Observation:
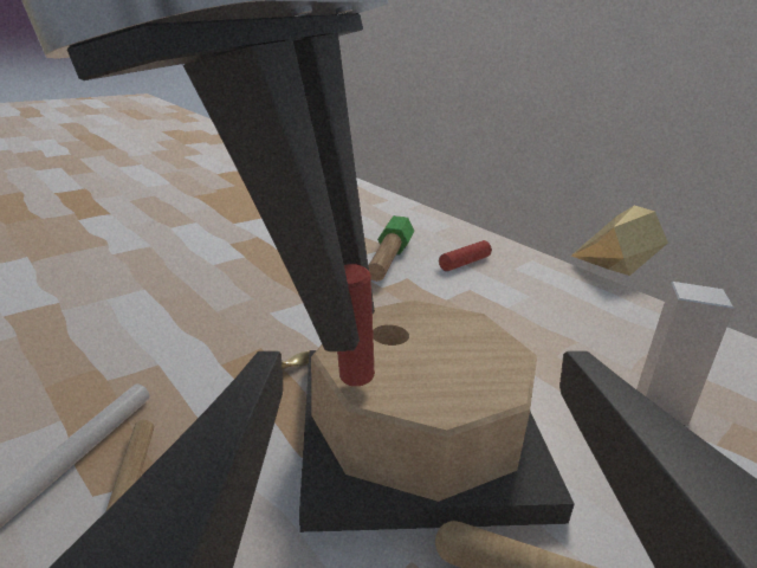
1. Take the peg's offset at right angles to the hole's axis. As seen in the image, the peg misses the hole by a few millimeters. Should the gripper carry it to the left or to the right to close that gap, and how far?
To the right, 12 mm

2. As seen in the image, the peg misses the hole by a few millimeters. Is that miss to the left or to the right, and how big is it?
To the left, 12 mm

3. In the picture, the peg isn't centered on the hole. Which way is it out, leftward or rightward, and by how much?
Leftward, 12 mm

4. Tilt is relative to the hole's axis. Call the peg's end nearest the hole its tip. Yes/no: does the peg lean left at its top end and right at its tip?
yes

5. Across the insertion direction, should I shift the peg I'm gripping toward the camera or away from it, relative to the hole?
I should shift it away from the camera.

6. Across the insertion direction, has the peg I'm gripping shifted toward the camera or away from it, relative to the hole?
It has shifted toward the camera.

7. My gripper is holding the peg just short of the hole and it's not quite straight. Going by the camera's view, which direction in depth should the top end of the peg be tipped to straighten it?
Away from the camera

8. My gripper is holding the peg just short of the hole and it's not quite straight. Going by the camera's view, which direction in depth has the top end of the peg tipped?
Toward the camera
